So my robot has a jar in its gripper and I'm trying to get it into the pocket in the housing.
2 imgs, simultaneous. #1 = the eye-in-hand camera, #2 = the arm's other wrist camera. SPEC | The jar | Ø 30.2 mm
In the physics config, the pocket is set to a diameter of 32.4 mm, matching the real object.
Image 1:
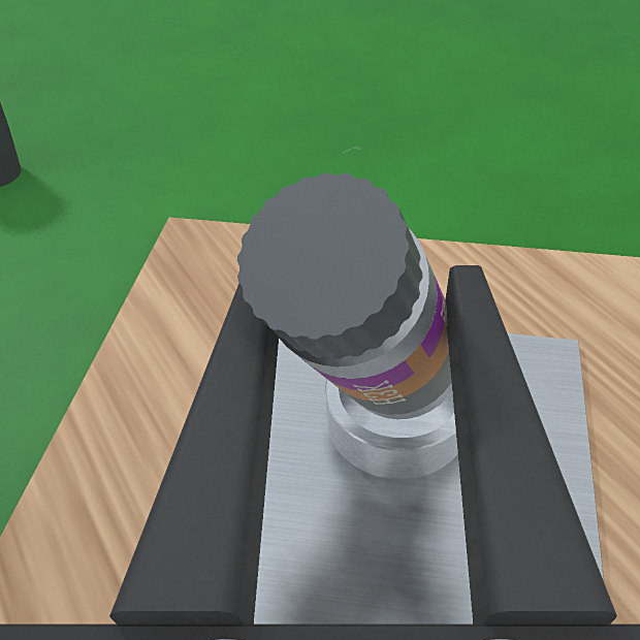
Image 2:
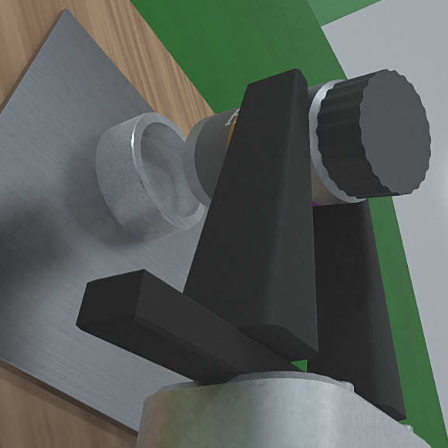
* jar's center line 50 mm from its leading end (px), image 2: [347, 140]
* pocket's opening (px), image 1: [399, 387]
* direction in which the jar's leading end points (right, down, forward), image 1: [0.25, 0.32, 0.91]
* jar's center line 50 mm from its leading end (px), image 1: [345, 285]

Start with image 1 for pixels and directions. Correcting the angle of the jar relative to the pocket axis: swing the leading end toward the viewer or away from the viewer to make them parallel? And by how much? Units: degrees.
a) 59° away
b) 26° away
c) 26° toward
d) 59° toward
c

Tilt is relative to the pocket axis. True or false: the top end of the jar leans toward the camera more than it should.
True
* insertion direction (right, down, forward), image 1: [0.00, 0.70, 0.71]

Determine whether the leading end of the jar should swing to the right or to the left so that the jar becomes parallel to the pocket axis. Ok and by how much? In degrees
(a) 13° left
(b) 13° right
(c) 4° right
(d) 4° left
a

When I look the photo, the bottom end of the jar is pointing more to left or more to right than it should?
right
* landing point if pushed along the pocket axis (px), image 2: [171, 182]
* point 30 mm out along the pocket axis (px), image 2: [254, 137]
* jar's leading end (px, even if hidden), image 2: [220, 164]
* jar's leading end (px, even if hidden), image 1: [402, 359]
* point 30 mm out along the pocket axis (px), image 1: [404, 307]

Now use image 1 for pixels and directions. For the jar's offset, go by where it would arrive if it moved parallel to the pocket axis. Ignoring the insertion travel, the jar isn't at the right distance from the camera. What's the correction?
Move it farther from the camera.

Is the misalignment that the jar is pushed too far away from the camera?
No
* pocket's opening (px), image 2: [173, 169]
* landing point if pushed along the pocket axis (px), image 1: [400, 403]

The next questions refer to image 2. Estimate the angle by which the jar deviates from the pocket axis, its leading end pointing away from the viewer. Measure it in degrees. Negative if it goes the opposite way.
28

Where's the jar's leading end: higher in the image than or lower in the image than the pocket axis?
lower
